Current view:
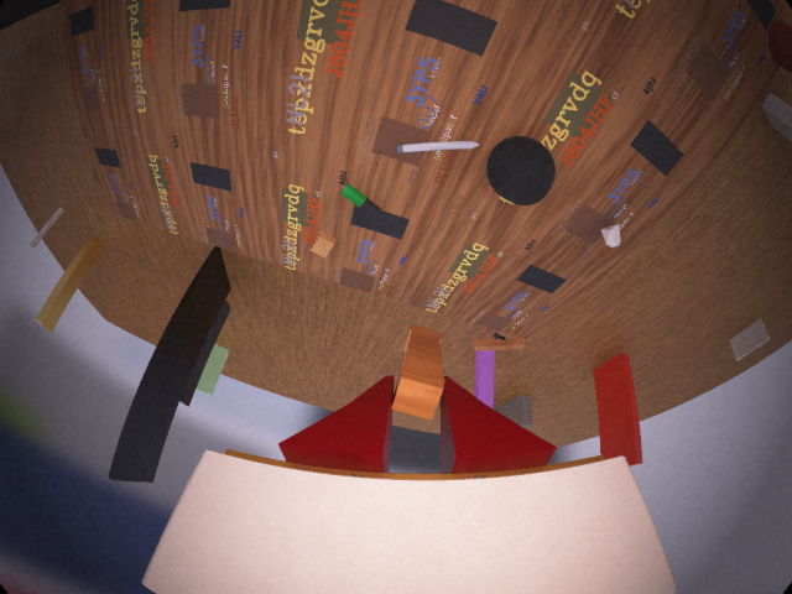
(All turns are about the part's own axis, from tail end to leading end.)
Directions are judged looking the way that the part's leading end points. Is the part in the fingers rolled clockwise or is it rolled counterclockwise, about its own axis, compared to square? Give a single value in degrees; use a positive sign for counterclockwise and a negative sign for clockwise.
-15
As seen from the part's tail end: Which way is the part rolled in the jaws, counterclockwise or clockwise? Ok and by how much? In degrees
15° clockwise
